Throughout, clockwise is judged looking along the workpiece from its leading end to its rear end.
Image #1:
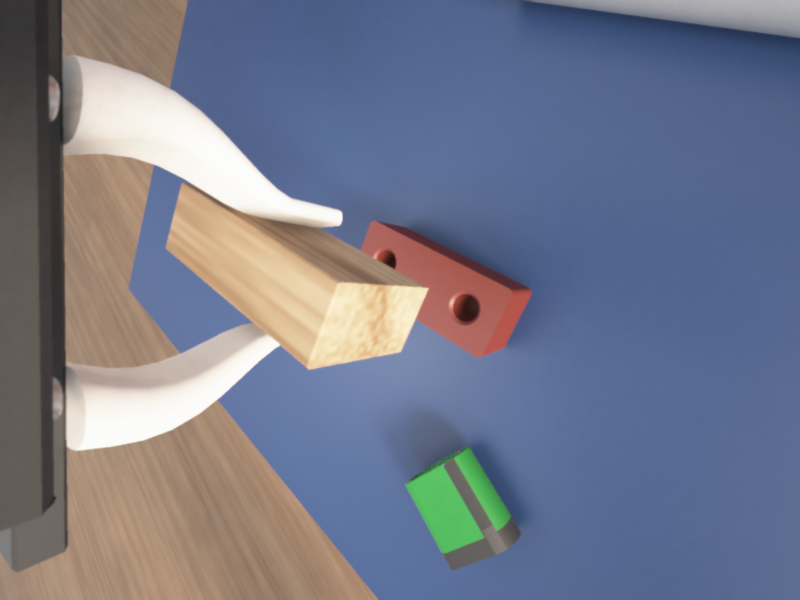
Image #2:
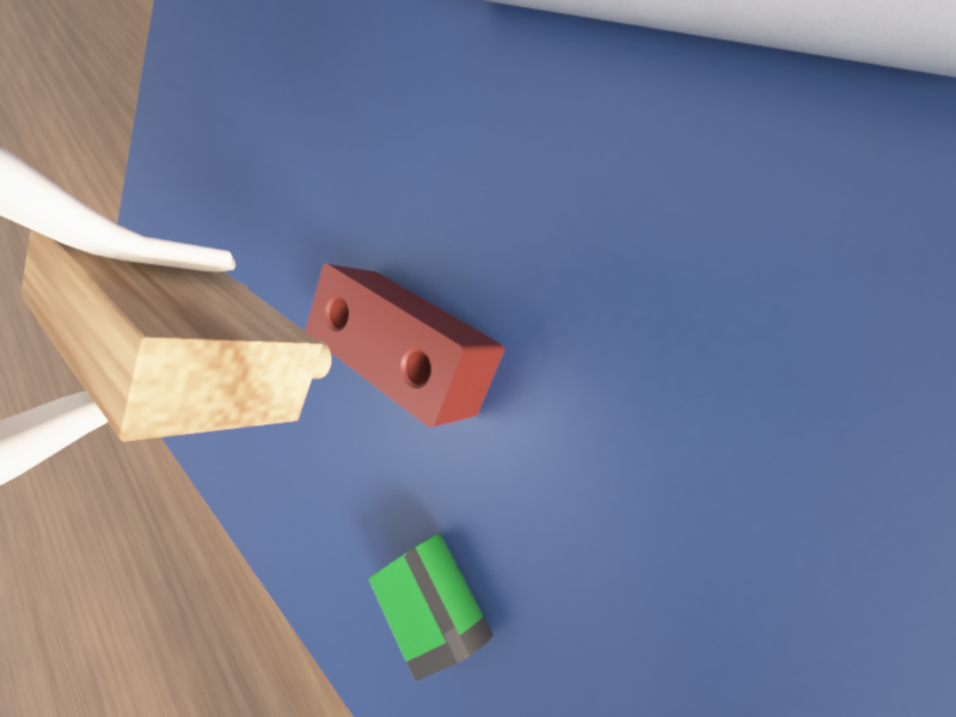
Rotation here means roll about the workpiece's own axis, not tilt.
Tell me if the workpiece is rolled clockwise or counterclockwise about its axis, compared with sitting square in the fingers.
Counterclockwise
